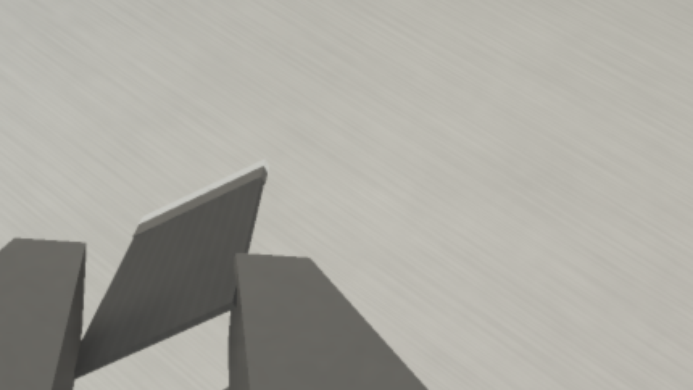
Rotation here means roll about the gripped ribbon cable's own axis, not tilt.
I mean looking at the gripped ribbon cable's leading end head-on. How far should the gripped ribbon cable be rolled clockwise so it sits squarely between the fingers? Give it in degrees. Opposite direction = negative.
-30.8
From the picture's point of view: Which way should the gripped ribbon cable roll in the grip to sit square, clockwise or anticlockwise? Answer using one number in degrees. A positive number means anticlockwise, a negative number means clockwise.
-30.8
